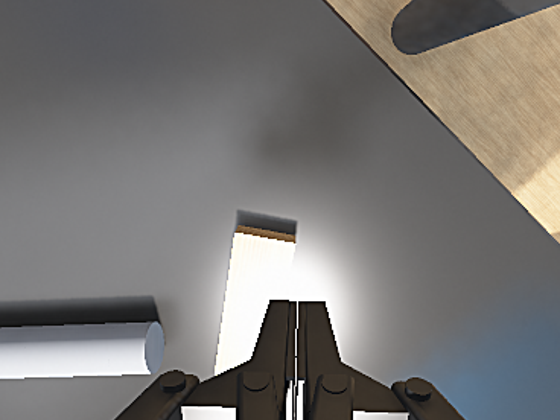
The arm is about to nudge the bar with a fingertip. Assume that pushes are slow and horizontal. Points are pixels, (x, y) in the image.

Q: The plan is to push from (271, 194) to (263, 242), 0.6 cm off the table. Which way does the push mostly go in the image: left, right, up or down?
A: down

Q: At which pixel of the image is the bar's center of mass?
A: (252, 312)

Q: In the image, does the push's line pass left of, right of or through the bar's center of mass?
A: Through it

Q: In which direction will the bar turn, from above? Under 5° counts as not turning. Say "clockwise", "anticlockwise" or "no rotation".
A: no rotation
